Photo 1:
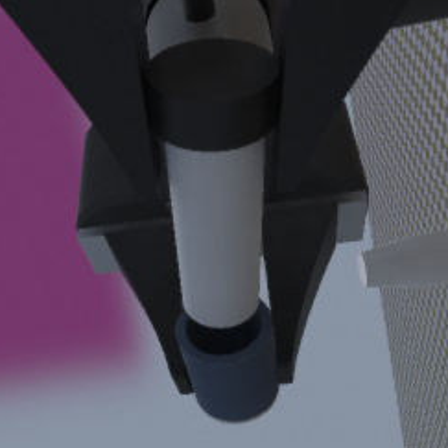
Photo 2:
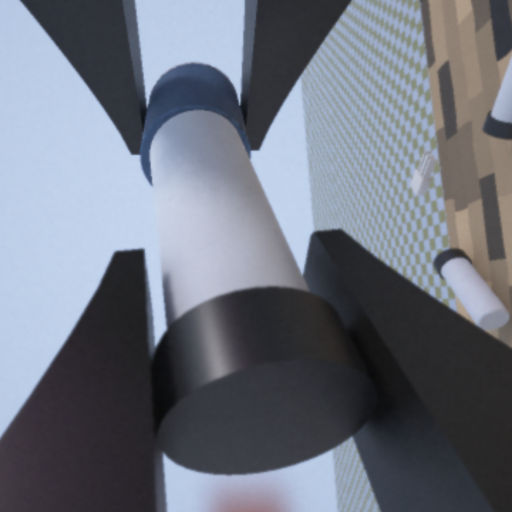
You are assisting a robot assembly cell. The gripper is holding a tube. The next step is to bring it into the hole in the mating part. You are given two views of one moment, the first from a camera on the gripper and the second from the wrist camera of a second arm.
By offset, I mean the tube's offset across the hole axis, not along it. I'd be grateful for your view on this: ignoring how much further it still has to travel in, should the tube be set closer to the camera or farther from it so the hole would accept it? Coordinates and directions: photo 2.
farther
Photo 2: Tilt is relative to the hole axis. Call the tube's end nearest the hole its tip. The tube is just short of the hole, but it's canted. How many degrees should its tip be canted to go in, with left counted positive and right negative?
-6.3°
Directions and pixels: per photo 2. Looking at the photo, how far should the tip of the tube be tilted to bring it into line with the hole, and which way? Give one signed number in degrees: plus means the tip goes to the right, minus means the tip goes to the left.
6.3°
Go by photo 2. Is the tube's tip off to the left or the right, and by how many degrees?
The left, 6.3°
